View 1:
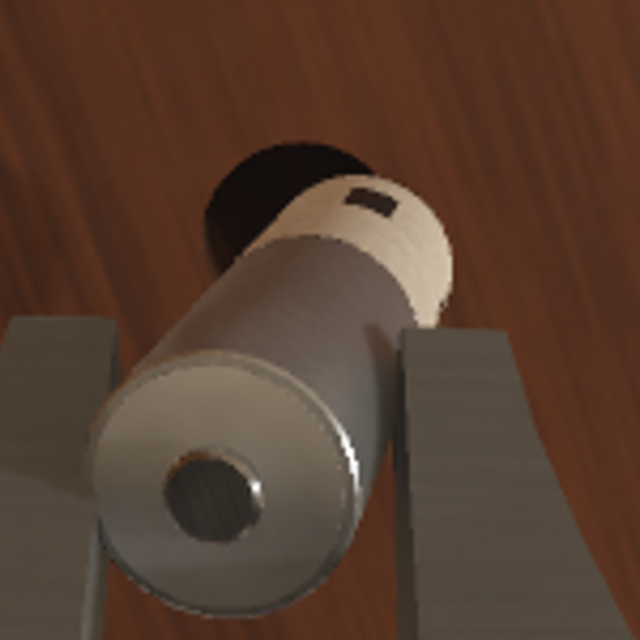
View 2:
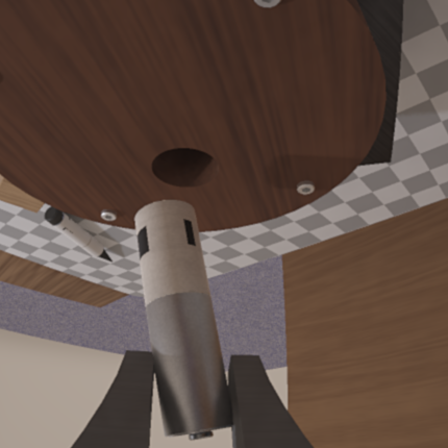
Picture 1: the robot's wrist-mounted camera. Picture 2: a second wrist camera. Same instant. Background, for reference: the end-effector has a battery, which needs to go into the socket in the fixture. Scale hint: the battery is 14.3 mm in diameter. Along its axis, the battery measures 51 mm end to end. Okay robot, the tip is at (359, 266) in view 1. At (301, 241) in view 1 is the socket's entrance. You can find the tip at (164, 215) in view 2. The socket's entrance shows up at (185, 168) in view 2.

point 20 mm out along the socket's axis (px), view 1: (305, 297)
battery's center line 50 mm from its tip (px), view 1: (216, 490)
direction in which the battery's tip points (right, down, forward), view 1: [0.15, -0.26, 0.95]
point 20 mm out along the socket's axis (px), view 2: (181, 240)
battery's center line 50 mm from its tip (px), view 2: (200, 432)
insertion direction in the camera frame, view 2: [0.02, -0.90, 0.43]
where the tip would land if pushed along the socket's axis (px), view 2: (168, 169)
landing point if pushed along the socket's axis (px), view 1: (352, 232)
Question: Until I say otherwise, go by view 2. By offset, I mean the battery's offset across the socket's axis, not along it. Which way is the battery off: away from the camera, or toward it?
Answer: away
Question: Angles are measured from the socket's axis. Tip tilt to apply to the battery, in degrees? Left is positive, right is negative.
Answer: -11°
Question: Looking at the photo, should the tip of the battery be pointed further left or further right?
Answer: It should be pointed further right.
